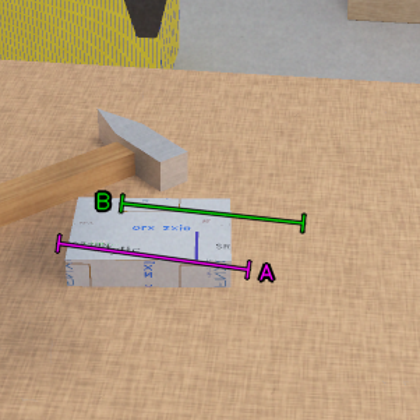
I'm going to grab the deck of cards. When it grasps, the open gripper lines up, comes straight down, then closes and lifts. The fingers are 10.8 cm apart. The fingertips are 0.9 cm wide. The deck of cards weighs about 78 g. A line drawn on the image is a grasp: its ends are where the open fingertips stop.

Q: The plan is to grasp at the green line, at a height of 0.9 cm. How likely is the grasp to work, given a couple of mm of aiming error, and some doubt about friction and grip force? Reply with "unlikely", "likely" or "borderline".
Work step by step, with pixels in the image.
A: Open fingertips: (121, 203) and (303, 223)
Way in: clear.
The fingers overlap it by 0.9 cm from their tips.
They meet a corner or a slope.
That's too steep for friction to hold.
Answer: unlikely
